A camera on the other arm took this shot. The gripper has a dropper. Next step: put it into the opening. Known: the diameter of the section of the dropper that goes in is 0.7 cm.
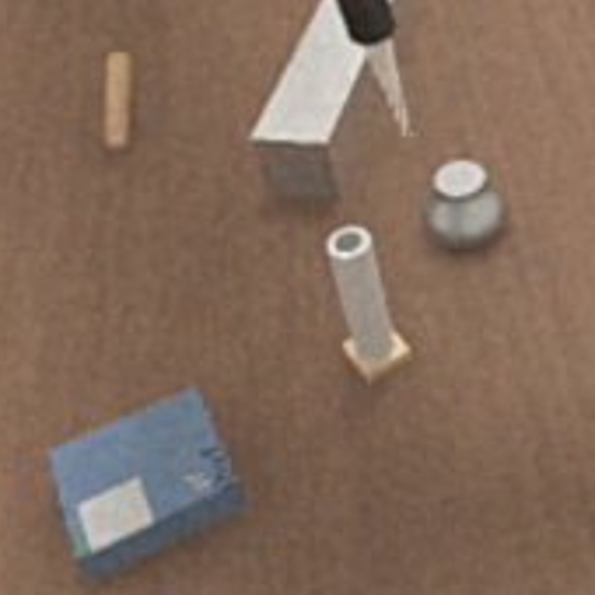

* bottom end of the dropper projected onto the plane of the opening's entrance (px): (419, 196)
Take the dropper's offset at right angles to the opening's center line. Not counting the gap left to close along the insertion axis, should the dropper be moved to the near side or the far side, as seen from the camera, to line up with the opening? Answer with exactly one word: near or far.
near
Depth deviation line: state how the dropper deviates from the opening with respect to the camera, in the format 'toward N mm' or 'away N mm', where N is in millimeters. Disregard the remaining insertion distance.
away 10.7 mm
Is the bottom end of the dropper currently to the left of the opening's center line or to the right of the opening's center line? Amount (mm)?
right, 20.2 mm
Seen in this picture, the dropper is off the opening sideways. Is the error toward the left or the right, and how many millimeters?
Toward the right, 20.2 mm
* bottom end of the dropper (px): (408, 135)
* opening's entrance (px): (348, 242)
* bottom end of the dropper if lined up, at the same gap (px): (332, 180)
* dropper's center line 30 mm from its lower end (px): (376, 41)
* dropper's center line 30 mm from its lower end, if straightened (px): (389, 39)
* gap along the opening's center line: 21.5 mm
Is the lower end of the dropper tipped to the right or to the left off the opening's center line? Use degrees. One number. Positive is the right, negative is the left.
6
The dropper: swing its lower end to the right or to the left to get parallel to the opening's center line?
left
